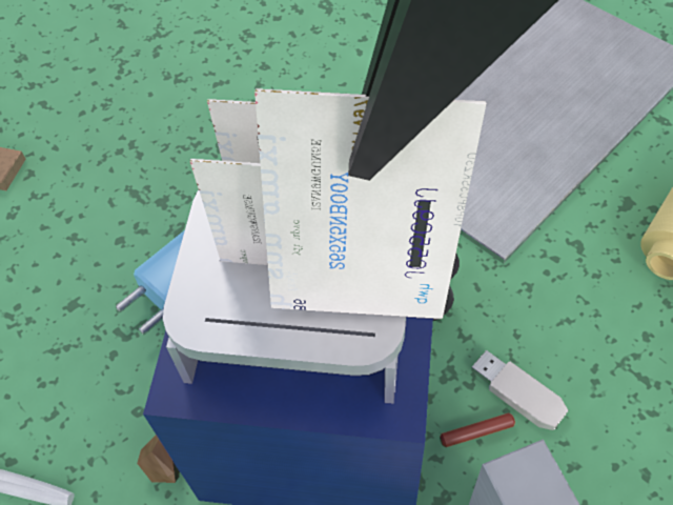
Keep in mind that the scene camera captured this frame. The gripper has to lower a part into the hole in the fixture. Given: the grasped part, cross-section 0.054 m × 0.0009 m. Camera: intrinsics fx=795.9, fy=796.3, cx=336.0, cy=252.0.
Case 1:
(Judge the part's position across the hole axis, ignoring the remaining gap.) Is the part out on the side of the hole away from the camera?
Yes

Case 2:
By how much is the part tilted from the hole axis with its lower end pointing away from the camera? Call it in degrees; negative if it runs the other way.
-6

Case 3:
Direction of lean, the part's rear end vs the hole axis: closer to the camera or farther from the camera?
Farther

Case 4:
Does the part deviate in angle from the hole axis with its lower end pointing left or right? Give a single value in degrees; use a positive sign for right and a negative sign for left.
-4

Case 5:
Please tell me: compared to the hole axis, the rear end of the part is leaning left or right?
Right

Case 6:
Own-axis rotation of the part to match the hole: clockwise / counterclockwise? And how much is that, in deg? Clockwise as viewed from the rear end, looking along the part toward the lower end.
3° clockwise
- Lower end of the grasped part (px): (356, 312)
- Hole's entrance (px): (289, 327)
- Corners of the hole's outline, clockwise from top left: (208, 317), (372, 332), (372, 336), (207, 321)
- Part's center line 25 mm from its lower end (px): (359, 262)
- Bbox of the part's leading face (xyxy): [275, 306, 437, 318]
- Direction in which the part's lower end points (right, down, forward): [-0.02, 0.65, 0.76]
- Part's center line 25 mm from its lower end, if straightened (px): (354, 270)
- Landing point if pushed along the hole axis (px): (356, 314)
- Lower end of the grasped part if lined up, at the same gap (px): (288, 324)
